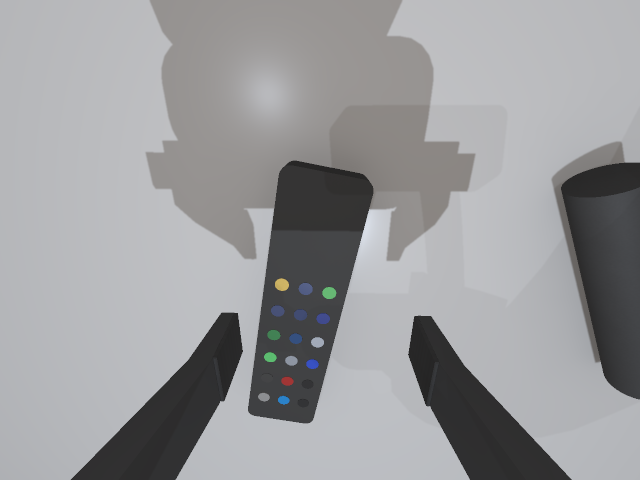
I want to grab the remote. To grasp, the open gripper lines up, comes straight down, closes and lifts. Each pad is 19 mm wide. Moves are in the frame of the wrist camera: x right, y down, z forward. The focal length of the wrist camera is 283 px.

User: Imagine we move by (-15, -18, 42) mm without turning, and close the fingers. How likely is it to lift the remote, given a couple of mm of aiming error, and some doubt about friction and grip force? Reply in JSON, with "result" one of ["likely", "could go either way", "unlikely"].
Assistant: {"result": "likely"}

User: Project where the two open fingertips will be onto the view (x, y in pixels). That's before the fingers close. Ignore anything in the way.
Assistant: (235, 272) and (357, 274)

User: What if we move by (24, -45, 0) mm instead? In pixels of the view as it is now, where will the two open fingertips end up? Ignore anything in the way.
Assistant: (304, 215) and (474, 217)

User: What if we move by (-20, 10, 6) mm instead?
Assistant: (195, 351) and (355, 354)

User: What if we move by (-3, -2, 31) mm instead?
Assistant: (252, 306) and (383, 309)

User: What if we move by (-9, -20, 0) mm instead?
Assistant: (216, 279) and (386, 282)

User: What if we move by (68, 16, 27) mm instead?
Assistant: (397, 348) and (534, 350)

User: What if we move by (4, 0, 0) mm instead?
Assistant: (251, 332) and (422, 335)

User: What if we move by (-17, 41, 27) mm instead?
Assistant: (221, 398) and (357, 402)
